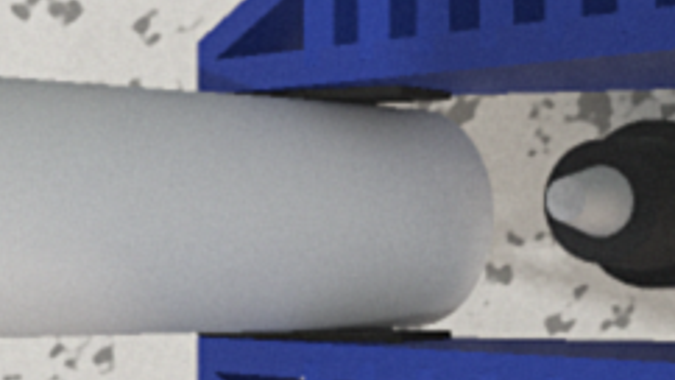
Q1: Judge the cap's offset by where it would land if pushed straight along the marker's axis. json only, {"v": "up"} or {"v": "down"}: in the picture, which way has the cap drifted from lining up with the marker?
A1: {"v": "down"}

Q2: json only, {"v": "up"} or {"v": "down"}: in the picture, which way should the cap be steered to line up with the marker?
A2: {"v": "up"}

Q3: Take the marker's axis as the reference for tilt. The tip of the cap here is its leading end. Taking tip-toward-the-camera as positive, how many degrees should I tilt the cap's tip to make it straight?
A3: -16 degrees

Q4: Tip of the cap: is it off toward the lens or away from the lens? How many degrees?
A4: Toward the lens, 16°

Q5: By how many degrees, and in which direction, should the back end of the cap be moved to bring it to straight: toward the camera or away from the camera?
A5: 16°, toward the camera

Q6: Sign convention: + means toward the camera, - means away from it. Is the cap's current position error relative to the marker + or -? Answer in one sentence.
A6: The error is -.

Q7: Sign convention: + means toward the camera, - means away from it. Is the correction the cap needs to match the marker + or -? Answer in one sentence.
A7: The correction is +.

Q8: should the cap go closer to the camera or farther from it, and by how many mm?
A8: closer to the camera, 5.1 mm
